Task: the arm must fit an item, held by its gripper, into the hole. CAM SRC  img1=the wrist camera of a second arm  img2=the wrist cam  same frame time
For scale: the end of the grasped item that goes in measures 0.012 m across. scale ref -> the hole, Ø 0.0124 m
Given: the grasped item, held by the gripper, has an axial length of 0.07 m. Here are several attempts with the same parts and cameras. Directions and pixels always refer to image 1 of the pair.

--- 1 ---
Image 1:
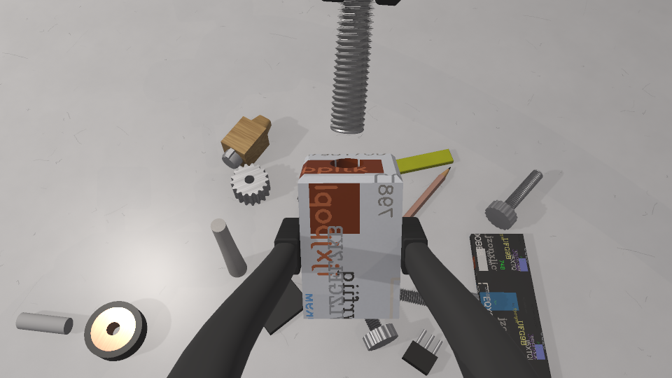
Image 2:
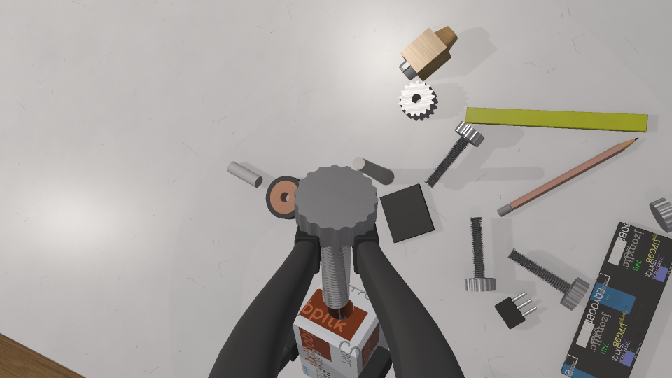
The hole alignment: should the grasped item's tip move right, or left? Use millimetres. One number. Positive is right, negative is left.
0
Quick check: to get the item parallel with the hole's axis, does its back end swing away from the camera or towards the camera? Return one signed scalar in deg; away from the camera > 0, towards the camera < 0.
1.8
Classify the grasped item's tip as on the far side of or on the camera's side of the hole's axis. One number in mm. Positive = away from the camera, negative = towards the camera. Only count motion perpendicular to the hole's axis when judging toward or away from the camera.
-3
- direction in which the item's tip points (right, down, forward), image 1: [-0.07, 0.93, 0.36]

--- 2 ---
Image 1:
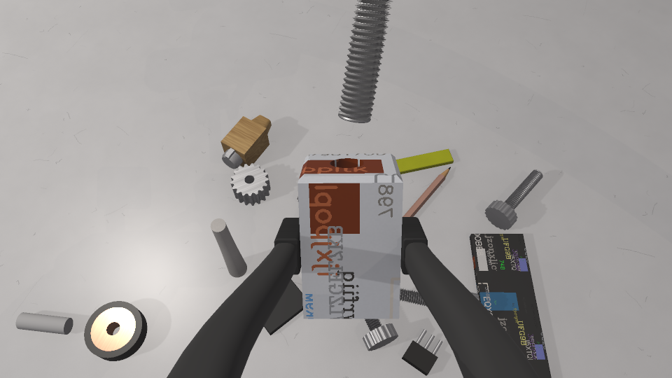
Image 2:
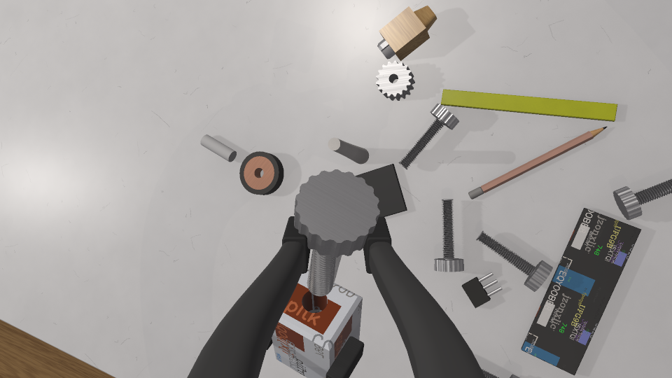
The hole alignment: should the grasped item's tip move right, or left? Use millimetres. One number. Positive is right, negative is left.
-3
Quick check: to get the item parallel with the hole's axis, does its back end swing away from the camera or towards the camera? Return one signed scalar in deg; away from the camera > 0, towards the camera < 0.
3.7
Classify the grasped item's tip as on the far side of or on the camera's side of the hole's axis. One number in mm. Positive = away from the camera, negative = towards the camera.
1
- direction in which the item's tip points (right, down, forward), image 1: [-0.15, 0.91, 0.39]

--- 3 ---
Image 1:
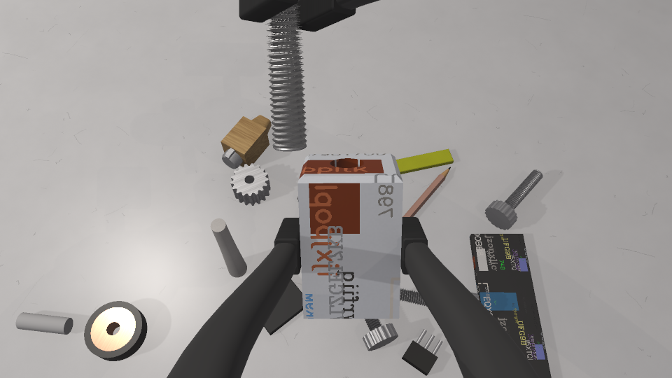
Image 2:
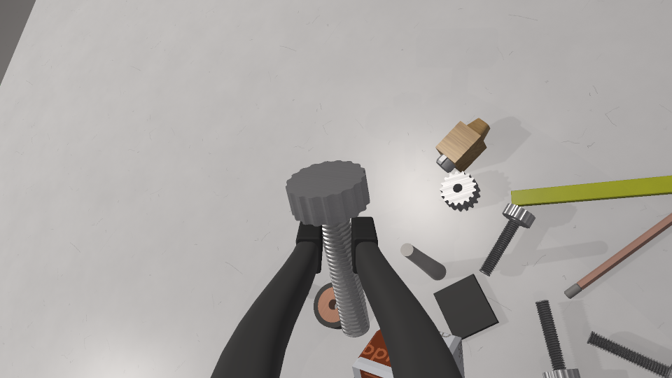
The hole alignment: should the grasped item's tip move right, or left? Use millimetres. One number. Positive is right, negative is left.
20
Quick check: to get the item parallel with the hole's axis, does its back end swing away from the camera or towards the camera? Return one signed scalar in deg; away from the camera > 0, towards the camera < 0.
-0.5
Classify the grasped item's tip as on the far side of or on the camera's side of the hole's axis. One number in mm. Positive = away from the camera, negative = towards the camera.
-4
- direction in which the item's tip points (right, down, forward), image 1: [0.02, 0.95, 0.33]

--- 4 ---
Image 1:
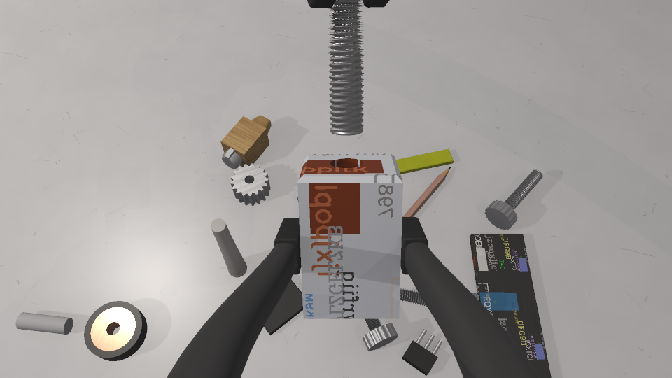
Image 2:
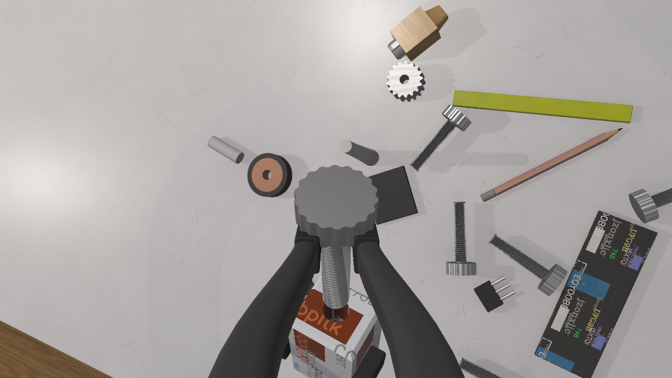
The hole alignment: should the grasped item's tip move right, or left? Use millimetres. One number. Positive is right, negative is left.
0
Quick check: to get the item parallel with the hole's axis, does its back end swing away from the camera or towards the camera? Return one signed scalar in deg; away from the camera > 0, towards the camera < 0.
0.0
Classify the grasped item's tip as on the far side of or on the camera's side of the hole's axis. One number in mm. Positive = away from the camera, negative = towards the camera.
0
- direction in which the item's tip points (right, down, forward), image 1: [0.02, 0.94, 0.33]

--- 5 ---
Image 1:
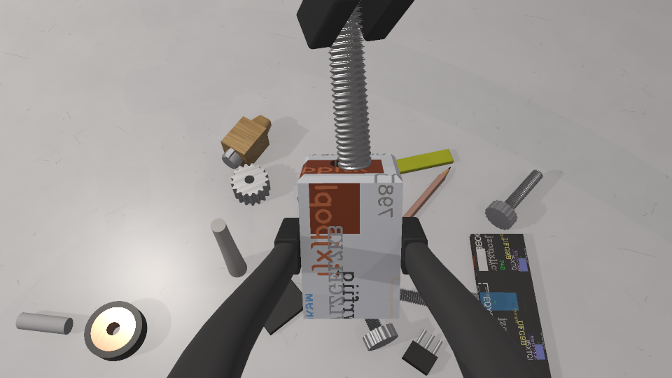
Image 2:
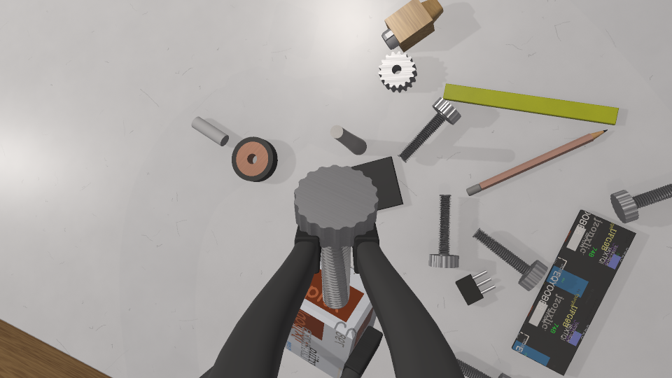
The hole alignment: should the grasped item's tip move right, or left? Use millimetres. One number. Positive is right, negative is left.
-3
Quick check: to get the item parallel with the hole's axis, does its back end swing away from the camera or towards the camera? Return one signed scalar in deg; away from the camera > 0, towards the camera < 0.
2.0
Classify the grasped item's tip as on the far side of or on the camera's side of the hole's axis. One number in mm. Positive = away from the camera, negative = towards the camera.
-5
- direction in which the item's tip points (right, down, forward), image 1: [0.08, 0.93, 0.36]
